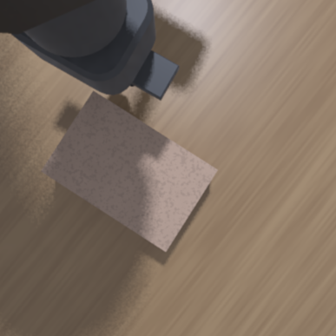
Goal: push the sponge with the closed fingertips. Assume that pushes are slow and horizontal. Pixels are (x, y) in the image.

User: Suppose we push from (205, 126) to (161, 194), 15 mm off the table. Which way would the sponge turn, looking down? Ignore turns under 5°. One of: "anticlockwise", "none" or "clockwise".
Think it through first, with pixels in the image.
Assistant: In the image, it goes mostly down.
The center of mass is at (132, 170).
The push's line passes right of the center of mass.
Pushing down, right of the center of mass, turns it clockwise.
Answer: clockwise
